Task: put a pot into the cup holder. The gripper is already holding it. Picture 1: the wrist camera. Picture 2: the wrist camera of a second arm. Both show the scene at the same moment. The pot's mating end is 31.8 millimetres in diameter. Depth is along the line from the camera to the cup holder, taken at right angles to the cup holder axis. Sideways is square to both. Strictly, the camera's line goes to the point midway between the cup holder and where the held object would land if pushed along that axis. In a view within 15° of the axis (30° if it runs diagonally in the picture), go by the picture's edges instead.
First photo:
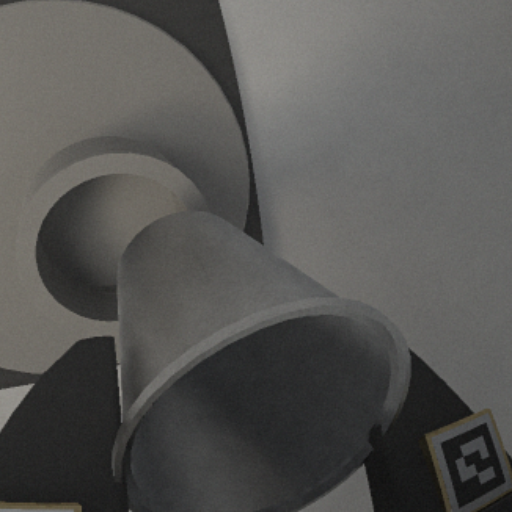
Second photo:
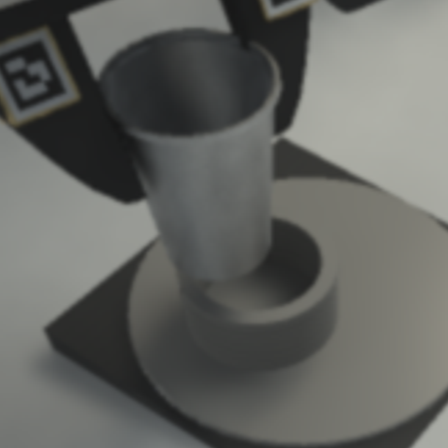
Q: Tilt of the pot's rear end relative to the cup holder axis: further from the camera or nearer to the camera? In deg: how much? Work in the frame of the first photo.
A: 1° further

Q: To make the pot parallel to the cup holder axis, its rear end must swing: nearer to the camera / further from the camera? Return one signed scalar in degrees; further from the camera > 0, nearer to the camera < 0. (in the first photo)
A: -1

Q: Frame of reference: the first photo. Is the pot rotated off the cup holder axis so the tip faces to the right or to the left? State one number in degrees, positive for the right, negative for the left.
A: 1

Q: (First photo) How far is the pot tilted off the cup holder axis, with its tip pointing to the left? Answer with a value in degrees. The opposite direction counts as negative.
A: -1
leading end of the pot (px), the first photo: (184, 274)
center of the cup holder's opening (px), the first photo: (117, 252)
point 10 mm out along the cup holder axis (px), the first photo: (122, 268)
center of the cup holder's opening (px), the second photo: (257, 261)
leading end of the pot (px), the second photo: (218, 242)
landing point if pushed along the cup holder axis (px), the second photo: (225, 281)
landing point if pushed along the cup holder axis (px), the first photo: (167, 246)
